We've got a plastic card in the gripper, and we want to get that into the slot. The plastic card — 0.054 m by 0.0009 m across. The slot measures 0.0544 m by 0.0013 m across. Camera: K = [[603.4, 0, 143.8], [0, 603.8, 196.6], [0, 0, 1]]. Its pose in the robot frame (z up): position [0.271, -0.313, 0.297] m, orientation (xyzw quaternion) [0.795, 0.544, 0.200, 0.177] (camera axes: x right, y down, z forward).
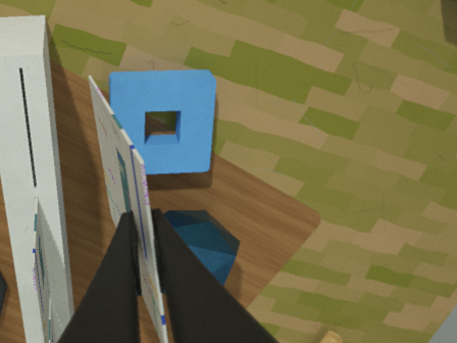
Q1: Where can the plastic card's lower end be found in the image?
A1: (101, 148)
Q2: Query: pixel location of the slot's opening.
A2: (28, 131)
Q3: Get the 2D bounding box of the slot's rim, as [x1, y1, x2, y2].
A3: [19, 70, 36, 186]
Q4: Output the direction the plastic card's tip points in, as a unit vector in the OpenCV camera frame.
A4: [-0.22, -0.40, 0.89]
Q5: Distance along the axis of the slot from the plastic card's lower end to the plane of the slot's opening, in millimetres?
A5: 36.0 mm
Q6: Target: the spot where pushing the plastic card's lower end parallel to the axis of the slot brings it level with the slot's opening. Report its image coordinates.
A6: (95, 111)
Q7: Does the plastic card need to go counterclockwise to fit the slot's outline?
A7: No
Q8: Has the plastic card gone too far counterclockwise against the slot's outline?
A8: Yes
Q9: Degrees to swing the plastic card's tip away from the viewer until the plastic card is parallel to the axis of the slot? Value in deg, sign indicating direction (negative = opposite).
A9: -6
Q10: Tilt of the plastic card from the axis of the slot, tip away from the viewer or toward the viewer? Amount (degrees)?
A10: 6° away
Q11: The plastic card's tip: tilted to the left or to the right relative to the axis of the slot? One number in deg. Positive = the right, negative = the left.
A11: -5
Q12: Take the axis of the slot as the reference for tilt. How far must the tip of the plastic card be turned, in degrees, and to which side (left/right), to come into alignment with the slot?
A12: 5 degrees, right
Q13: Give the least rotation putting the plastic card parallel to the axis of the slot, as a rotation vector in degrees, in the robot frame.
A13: [7, 4, 0]
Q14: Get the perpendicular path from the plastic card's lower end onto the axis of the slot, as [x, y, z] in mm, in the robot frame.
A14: [-2.2, -29.1, 0.0]
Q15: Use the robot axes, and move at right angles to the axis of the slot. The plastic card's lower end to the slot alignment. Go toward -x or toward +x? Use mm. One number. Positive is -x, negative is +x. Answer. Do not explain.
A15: 2.2
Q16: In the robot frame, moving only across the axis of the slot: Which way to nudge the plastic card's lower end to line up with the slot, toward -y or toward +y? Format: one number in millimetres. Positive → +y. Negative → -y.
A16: -29.1
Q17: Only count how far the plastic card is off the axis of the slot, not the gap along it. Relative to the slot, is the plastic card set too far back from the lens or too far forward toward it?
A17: Too far forward toward the lens, 8.9 mm.
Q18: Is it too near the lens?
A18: Yes
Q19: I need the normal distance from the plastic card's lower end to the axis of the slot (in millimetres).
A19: 29.2
